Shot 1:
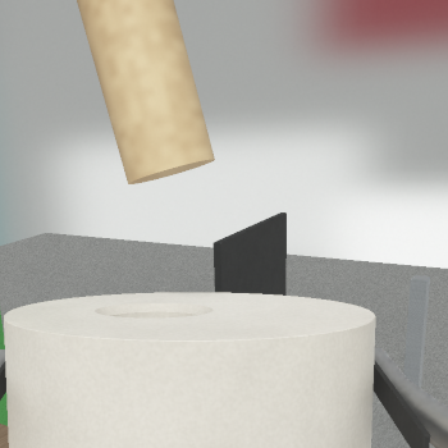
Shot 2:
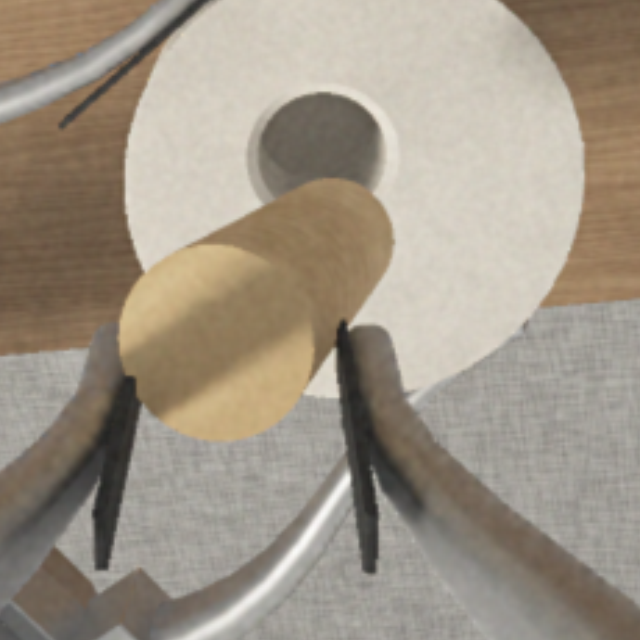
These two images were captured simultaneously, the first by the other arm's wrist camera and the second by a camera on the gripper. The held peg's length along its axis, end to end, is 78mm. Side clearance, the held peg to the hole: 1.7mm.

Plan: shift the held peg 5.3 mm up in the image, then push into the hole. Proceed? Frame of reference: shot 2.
Not yet. Swing the held peg's rear end 11° right and 10° down in the image, pivoting on its tip. Then make that move, and slide it straight in.
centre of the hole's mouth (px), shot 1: (154, 309)
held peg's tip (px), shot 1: (171, 172)
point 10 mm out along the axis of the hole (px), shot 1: (153, 264)
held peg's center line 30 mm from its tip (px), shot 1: (131, 26)
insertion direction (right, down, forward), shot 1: [0.01, 0.99, 0.12]
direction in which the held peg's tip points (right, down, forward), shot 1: [0.27, 0.95, 0.13]
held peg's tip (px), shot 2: (332, 240)
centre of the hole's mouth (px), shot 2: (322, 158)
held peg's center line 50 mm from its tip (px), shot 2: (270, 294)
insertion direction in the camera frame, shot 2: [0.02, -0.29, 0.96]
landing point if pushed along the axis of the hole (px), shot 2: (323, 188)
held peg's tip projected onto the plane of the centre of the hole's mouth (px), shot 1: (172, 311)

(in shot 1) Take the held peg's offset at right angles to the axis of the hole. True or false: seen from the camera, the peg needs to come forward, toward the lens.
False

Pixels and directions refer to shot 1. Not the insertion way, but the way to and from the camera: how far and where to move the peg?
3.5 mm farther from the camera
